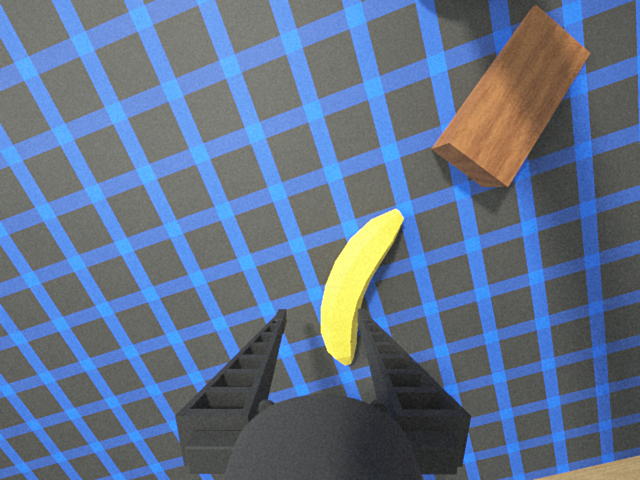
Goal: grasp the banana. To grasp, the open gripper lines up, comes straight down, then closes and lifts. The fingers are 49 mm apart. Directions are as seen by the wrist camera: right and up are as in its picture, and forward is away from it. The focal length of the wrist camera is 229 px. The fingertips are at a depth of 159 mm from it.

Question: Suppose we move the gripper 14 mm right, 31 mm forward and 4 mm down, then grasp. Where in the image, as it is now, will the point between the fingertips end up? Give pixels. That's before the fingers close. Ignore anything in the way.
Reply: (337, 308)

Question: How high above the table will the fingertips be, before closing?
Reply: 5 mm

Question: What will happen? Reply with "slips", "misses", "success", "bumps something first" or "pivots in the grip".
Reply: success

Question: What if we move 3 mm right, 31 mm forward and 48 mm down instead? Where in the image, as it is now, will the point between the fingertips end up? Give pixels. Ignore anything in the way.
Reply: (325, 361)

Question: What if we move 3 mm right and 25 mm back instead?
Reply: (328, 329)
